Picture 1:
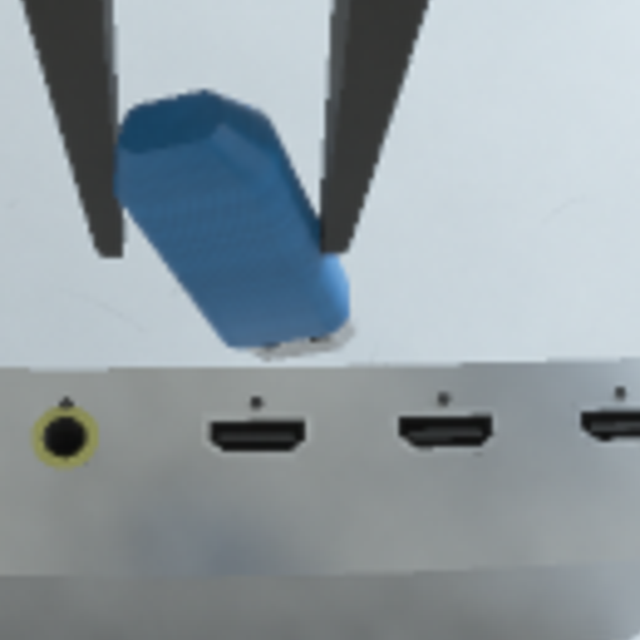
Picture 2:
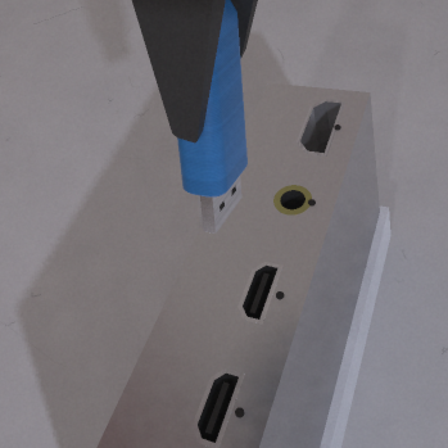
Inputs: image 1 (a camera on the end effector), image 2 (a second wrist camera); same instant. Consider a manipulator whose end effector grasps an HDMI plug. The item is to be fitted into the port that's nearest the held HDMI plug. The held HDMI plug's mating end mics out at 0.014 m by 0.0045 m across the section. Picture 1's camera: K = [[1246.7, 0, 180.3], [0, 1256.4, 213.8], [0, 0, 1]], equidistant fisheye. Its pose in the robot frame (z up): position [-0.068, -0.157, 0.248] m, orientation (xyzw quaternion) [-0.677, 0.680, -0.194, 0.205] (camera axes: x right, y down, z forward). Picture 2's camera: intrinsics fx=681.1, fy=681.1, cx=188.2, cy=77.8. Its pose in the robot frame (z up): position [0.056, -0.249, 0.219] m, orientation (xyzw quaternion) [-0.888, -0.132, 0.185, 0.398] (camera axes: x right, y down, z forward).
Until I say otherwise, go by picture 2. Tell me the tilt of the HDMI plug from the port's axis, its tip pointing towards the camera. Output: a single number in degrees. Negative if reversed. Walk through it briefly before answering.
If it were straight, the HDMI plug would be seen about 41° from end-on
It's seen about 57° from end-on
Its back end leans 57 - 41 = 16° farther from the camera, so its tip points closer to the camera
Final answer: 16
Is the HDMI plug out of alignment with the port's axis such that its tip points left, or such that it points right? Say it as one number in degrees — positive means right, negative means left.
-10
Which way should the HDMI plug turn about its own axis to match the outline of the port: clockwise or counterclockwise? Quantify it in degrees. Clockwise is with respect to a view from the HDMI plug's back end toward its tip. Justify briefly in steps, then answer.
Across its tip, its midline runs from (209, 212) to (229, 216)
Matched to the port, that would run from (209, 212) to (229, 216)
So it's rolled about 0°
Final answer: 0°
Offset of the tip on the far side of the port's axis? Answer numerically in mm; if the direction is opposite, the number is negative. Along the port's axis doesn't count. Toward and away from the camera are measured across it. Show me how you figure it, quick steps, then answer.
Picture 2: tip at (219, 214), port at (259, 290)
Picture 1: tip at (302, 340), port at (257, 436)
Let g be the gap along the axis, d the offset away from picture 2's camera, and s the offset to the right in picture 2
s ≈ -3.6 mm
In picture 2 it looks 16.8 mm out along the axis: 0.56 g + 0.83 d + 0.02 s = 16.8
In picture 1 it looks 12.4 mm out along the axis: 0.39 g - 0.6 d + 0.7 s = 12.4
Solving: g = 34.1 mm, d = -2.7 mm
Final answer: -2.7
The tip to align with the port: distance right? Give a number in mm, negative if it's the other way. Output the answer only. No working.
3.6
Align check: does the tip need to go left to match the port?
No
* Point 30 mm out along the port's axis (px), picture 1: (266, 345)
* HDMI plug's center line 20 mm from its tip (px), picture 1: (257, 264)
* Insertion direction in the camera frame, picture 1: [0.02, 0.54, 0.84]
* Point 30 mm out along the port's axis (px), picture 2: (236, 212)
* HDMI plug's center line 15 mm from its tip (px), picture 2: (213, 150)
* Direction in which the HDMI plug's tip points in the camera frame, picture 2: [0.09, 0.93, 0.37]
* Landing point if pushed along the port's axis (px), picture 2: (247, 304)
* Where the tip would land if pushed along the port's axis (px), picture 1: (286, 444)
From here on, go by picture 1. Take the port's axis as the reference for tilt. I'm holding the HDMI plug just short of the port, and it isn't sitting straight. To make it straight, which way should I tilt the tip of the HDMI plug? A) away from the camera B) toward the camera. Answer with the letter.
B
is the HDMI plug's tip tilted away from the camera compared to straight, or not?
yes
